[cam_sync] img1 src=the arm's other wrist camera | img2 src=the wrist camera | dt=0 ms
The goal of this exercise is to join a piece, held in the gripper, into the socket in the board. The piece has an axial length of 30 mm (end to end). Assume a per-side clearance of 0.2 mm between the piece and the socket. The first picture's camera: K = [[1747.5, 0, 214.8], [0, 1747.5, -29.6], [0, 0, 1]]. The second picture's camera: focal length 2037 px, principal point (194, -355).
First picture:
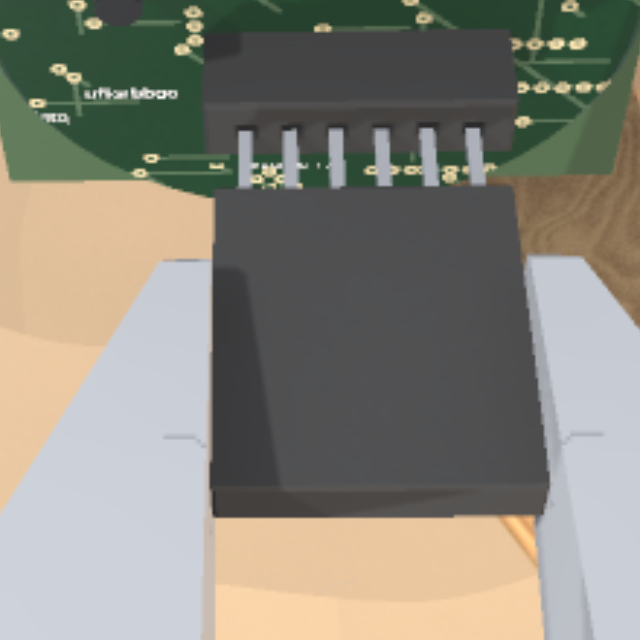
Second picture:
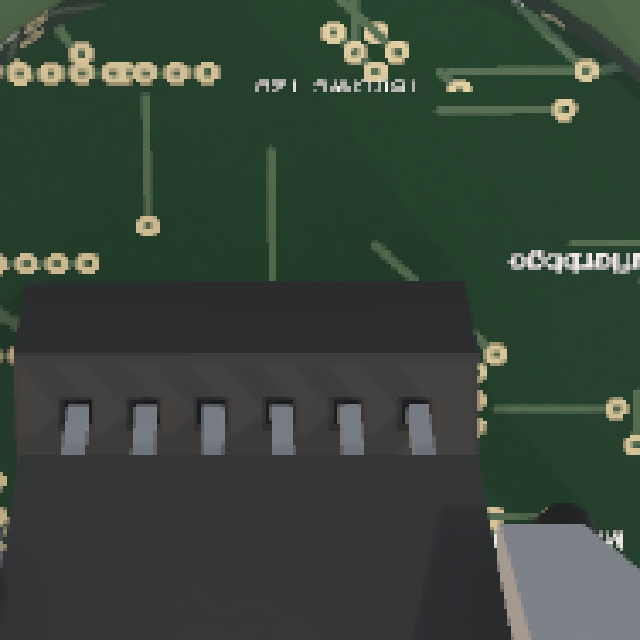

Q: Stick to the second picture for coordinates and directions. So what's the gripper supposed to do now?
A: It's lined up and straight, so slide it straight in.
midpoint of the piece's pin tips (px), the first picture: (358, 133)
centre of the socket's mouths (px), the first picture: (359, 130)
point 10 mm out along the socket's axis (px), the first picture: (365, 240)
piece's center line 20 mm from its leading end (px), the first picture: (371, 364)
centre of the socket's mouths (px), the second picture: (246, 414)
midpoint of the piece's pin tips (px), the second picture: (247, 413)
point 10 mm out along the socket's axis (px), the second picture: (247, 541)
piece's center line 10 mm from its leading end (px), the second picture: (248, 541)
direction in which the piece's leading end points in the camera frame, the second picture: [0.02, -0.23, 0.97]
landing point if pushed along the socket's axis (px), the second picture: (247, 412)
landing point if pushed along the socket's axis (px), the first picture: (358, 131)
